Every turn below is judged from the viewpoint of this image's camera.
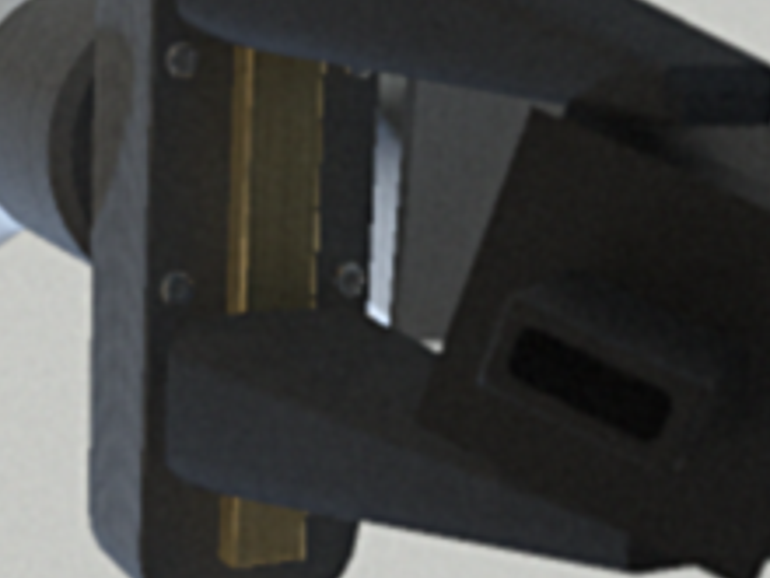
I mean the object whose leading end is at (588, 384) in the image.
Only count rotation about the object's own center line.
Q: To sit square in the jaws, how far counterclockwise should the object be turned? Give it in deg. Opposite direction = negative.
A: 18
